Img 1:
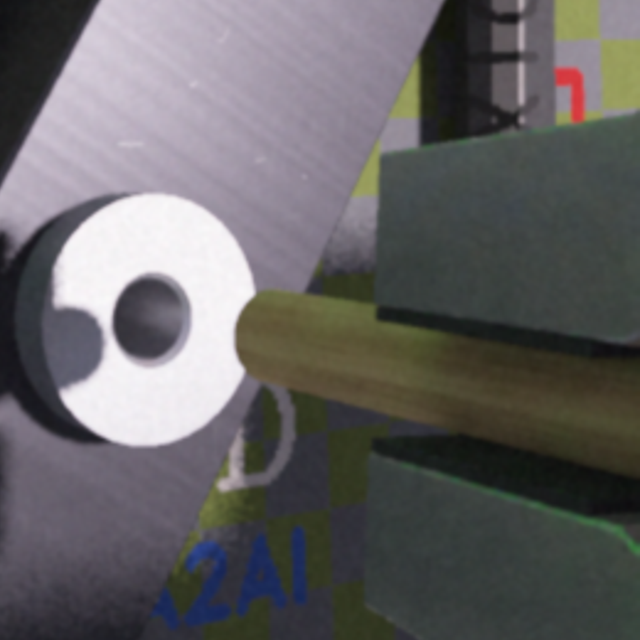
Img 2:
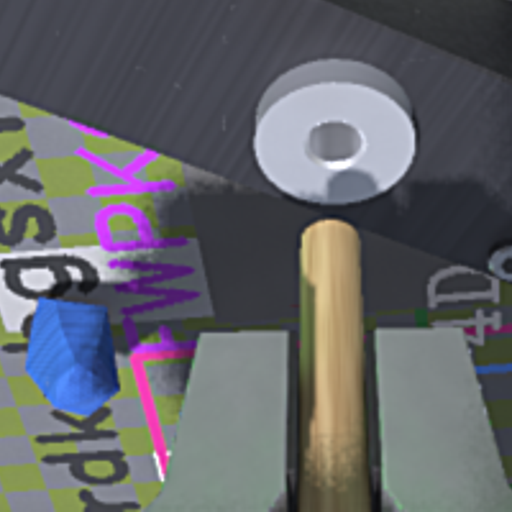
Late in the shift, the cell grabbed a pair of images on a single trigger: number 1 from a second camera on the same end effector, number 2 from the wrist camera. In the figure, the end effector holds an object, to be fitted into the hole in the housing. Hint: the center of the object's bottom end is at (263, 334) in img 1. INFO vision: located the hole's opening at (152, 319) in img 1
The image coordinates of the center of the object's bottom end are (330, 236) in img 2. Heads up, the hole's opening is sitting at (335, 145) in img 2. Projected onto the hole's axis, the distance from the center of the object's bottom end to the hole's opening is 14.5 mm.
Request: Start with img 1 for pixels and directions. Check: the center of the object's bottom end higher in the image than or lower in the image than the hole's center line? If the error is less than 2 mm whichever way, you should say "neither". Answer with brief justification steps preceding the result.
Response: Leading end at (263, 334), hole at (152, 319)
Gap along the axis ≈ 14.5 mm
Pushed straight in, it lands at (148, 309)
Its miss has a component of 9.1 px up in the image
Scale that way ≈ 12.54 px/mm
Offset = 9.1 / 12.54 = 0.7 mm
=> neither

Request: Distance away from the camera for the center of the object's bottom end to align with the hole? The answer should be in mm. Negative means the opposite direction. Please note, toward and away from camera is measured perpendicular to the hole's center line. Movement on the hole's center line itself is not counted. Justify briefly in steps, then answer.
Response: Img 1: leading end at (263, 334), hole at (152, 319)
Img 2: leading end at (330, 236), hole at (335, 145)
Let g be the gap along the axis, d the offset away from img 1's camera, and s the offset downward in img 1
s ≈ -0.7 mm
In img 1 it looks 7.7 mm out along the axis: 0.56 g + 0.83 d = 7.7
In img 2 it looks 10.0 mm out along the axis: 0.67 g - 0.73 d + 0.14 s = 10.0
Solving: g = 14.5 mm, d = -0.5 mm
=> 0.5

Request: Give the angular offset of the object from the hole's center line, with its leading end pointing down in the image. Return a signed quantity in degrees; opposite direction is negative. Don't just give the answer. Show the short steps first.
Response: Leading end at (263, 334)
20 mm back along its center line: (488, 380)
If it were straight, that would be at (488, 381)
The difference has a component of 0.4 px up in the image
At about 17.64 px/mm, that's 0.4 / 17.64 = 0.0 mm
Its rear end leans asin(0.0 / 20) = 0° that way
=> 0

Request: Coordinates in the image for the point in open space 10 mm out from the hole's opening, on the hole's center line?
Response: (229, 336)

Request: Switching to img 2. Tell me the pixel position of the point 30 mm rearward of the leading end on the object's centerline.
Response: (334, 487)

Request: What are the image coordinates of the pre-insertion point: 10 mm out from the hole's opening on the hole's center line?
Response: (336, 204)

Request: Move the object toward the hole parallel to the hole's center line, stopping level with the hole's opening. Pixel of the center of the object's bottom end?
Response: (328, 147)
